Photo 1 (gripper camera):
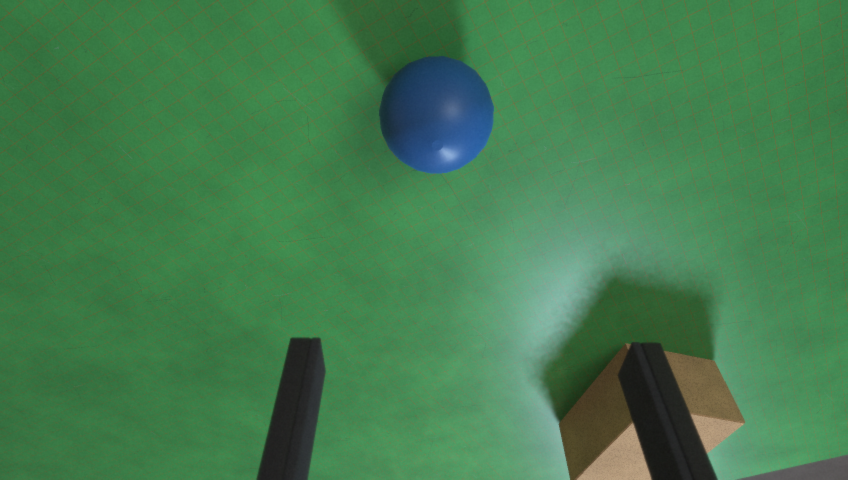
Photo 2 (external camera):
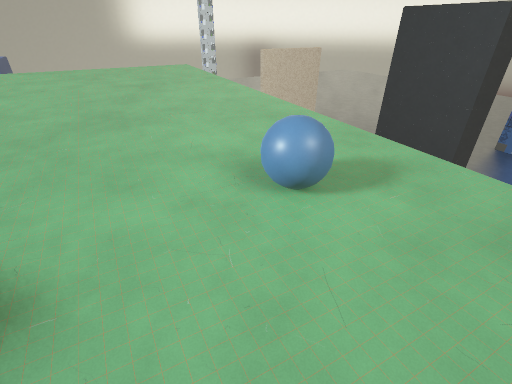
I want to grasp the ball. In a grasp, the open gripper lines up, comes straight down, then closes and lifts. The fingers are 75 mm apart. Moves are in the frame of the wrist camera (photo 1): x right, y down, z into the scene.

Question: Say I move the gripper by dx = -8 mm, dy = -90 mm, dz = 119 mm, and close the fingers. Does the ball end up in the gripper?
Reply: Yes.
